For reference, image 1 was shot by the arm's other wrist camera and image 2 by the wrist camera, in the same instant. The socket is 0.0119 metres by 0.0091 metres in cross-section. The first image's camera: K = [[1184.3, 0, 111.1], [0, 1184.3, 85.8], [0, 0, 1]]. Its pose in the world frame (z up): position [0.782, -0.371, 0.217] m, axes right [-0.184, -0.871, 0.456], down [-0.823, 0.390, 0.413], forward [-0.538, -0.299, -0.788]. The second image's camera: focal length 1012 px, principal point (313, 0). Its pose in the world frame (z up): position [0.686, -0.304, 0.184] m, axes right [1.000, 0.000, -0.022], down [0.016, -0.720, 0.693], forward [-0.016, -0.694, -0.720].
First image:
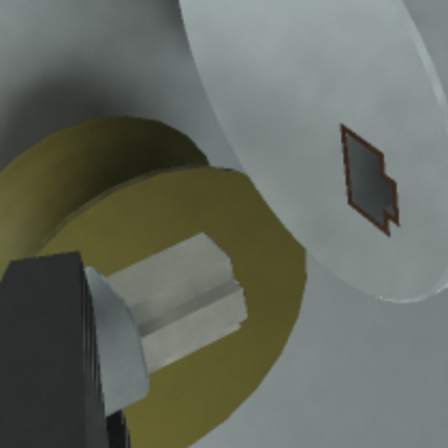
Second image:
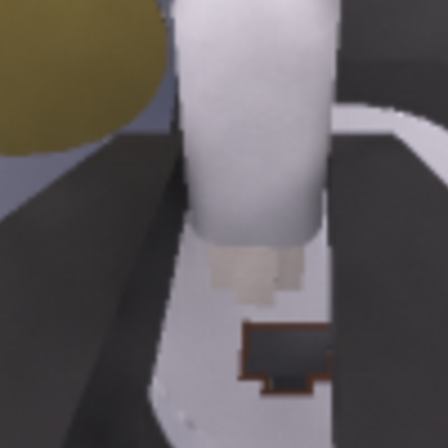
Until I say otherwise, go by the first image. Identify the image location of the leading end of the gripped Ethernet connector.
(223, 279)
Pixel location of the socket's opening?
(365, 180)
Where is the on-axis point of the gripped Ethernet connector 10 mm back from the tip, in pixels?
(155, 312)
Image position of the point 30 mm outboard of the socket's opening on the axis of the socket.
(172, 279)
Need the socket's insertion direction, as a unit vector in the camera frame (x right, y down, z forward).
[0.87, -0.39, 0.30]
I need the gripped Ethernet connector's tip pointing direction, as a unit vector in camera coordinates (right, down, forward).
[0.88, -0.36, 0.32]
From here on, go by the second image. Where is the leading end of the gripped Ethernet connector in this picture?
(257, 267)
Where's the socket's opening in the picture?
(289, 351)
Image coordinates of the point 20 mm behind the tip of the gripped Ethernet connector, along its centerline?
(257, 174)
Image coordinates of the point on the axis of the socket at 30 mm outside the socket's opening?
(285, 235)
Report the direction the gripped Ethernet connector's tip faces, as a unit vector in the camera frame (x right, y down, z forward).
[-0.04, 0.72, 0.69]
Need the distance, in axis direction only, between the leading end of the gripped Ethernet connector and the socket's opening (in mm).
23.3
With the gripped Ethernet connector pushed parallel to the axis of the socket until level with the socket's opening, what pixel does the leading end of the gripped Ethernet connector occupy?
(263, 354)
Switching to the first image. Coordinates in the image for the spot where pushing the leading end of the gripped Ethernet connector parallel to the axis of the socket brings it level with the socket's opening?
(369, 203)
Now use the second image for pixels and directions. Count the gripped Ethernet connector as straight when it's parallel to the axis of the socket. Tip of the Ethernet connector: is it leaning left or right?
Left.
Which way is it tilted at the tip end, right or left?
left
